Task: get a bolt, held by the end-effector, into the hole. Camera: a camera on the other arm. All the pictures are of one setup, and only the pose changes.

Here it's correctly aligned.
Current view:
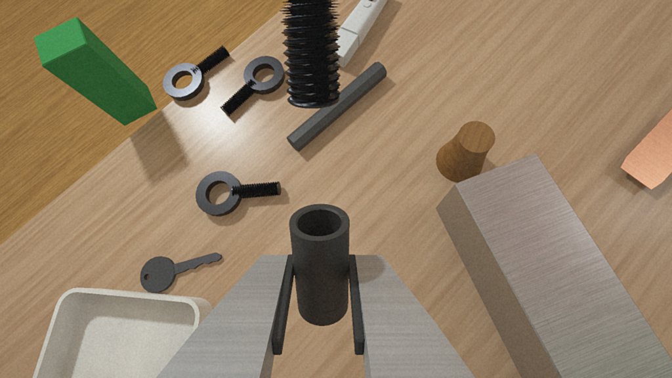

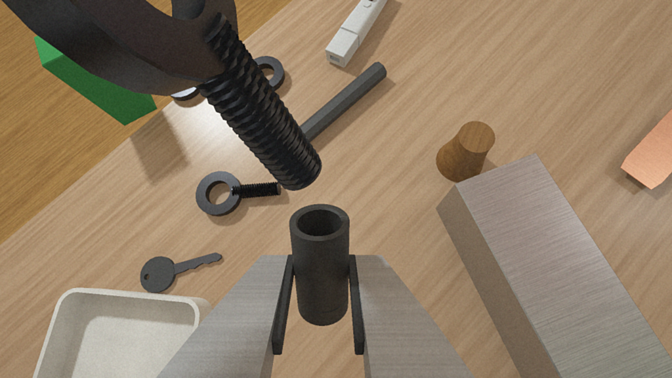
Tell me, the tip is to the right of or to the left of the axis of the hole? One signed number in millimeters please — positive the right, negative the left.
-3.3
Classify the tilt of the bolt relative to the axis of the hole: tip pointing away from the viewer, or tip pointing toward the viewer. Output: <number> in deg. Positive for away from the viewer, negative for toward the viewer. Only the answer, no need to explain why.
18.6
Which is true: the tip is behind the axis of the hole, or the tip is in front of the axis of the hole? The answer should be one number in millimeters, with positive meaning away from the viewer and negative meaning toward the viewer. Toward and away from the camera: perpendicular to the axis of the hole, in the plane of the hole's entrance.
-0.9
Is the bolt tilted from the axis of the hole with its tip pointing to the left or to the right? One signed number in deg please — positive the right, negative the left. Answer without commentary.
23.9

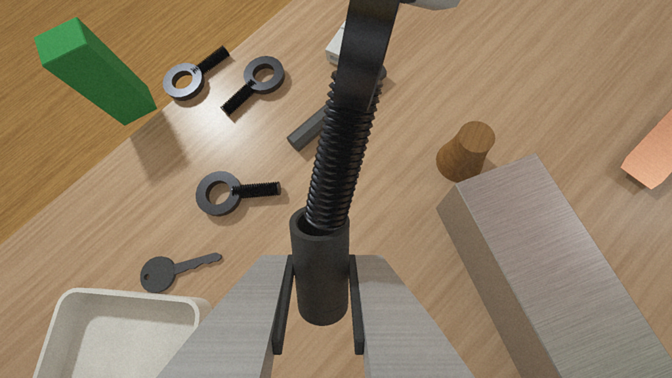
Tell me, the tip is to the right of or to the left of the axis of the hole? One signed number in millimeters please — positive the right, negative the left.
1.3
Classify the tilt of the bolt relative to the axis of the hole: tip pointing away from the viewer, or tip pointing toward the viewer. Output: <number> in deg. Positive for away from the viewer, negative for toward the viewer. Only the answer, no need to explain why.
-1.0
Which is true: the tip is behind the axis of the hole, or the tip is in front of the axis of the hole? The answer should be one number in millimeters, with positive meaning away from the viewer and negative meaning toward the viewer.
-0.5
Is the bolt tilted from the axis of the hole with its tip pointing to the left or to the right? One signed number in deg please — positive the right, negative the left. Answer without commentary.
-12.4

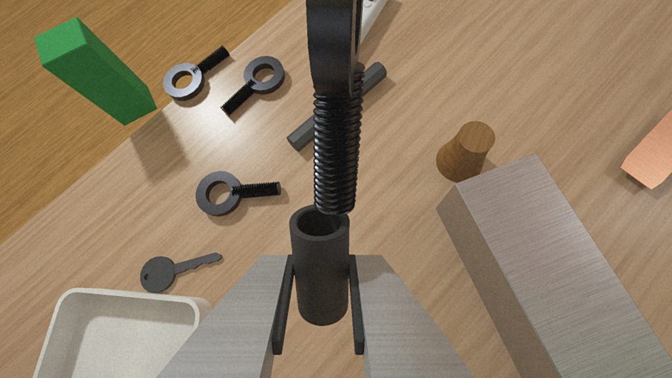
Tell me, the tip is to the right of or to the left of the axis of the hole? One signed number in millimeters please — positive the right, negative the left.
3.7
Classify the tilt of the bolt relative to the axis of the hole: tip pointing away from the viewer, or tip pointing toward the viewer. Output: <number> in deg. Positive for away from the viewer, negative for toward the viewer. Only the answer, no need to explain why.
1.1
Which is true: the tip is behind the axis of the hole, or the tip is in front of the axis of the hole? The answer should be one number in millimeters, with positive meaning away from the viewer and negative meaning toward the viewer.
3.3
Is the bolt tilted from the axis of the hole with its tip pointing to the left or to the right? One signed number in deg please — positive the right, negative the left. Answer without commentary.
-2.2

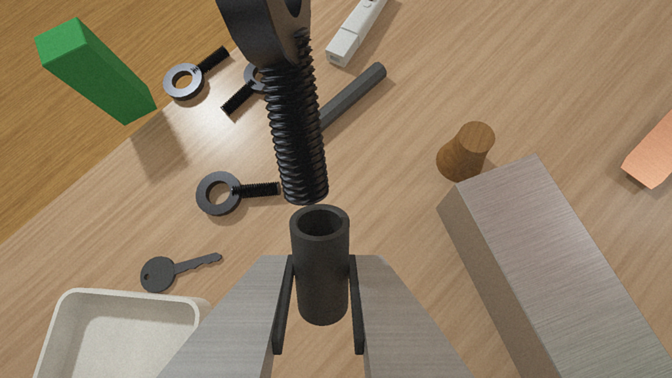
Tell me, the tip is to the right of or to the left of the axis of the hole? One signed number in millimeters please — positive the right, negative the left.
-2.4
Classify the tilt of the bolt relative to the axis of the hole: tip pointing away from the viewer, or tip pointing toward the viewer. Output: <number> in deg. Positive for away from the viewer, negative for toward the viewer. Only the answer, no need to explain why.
0.2
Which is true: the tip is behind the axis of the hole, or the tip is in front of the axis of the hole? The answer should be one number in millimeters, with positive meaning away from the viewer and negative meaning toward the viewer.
-1.1
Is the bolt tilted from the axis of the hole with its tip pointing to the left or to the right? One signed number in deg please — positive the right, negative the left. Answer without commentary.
4.6

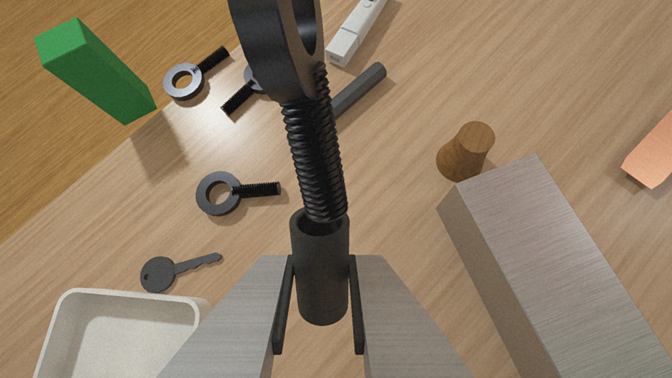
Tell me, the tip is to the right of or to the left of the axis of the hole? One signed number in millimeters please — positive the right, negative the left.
1.9
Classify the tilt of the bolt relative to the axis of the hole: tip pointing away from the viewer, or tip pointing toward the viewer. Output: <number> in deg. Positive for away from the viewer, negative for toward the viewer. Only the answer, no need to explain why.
0.8
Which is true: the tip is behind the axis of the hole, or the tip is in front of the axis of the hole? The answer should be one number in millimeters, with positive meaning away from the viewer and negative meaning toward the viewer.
0.2
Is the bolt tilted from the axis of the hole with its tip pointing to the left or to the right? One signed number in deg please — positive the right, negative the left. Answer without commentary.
7.9

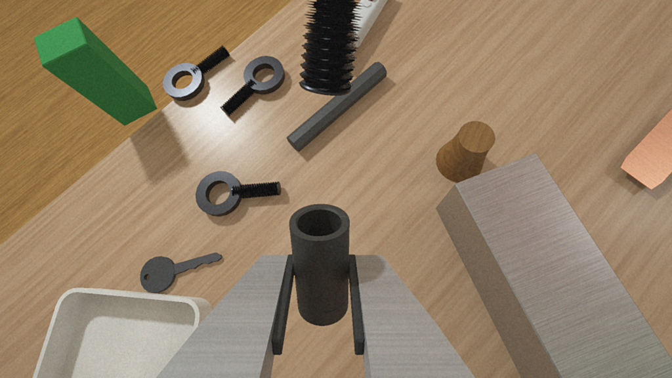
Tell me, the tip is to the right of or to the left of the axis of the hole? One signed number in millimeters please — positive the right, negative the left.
2.1
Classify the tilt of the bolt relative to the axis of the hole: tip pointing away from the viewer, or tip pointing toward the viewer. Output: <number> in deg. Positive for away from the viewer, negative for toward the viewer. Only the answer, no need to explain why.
-1.1
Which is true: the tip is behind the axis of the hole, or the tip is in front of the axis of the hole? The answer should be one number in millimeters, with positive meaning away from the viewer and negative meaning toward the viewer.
1.0
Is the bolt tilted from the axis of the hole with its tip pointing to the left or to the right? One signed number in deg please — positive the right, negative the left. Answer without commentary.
-8.3

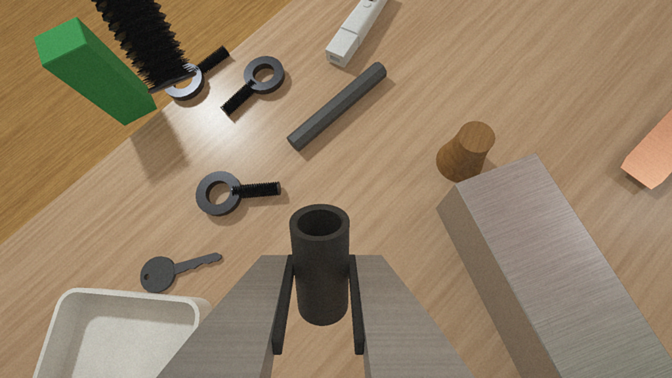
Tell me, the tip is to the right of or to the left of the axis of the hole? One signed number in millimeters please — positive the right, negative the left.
-24.9
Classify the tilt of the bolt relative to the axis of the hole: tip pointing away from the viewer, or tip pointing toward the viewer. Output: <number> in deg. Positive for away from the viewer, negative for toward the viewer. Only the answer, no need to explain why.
-11.4
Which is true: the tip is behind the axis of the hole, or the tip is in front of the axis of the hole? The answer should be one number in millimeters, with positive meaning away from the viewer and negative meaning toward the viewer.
9.9
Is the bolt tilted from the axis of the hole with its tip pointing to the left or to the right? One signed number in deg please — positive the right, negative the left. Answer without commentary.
17.9
